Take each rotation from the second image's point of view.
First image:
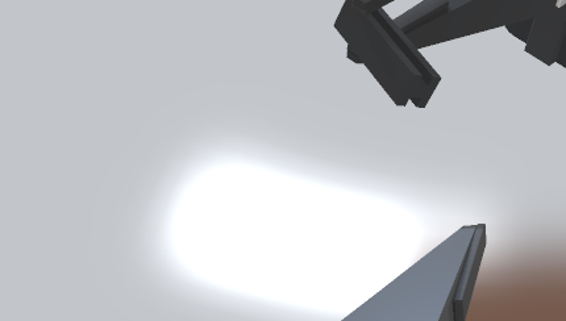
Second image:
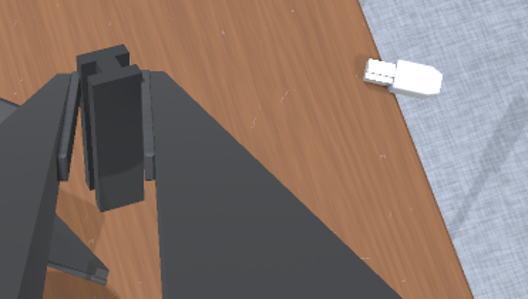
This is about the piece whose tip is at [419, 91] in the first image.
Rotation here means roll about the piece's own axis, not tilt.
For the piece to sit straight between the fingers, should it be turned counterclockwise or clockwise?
Clockwise
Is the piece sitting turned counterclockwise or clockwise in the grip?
Counterclockwise
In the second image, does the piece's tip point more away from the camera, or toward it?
Away
